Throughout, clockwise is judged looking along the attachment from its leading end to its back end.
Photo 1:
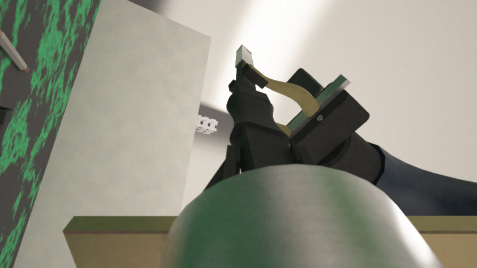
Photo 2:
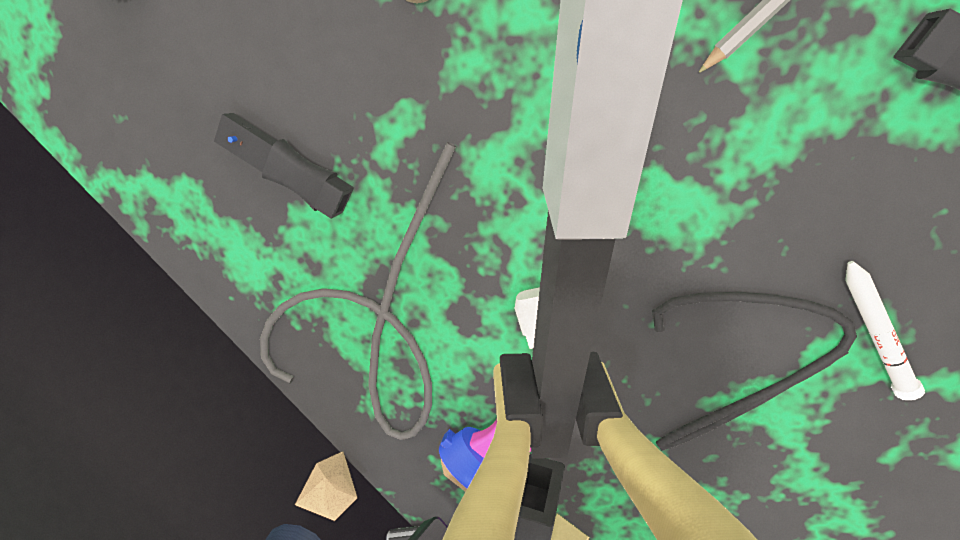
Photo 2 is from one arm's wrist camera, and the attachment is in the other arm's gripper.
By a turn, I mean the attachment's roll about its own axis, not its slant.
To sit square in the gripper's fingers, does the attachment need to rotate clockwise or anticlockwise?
clockwise
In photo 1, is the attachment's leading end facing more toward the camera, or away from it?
away
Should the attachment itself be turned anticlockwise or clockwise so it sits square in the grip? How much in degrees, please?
clockwise, 21 degrees
